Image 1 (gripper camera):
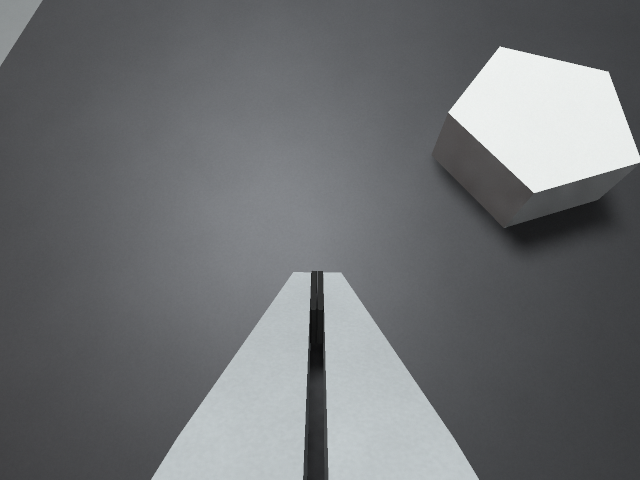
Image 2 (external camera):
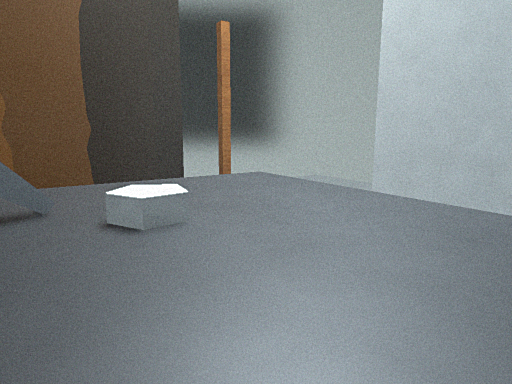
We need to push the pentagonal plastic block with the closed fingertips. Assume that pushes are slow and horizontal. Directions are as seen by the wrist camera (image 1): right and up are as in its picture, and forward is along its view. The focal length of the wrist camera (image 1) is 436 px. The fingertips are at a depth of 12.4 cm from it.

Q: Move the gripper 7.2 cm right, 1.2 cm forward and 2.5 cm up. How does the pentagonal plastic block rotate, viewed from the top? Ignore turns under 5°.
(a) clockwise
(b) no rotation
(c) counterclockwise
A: c

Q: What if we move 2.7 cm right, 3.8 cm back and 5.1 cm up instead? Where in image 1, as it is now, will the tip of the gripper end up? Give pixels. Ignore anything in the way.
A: [453, 47]
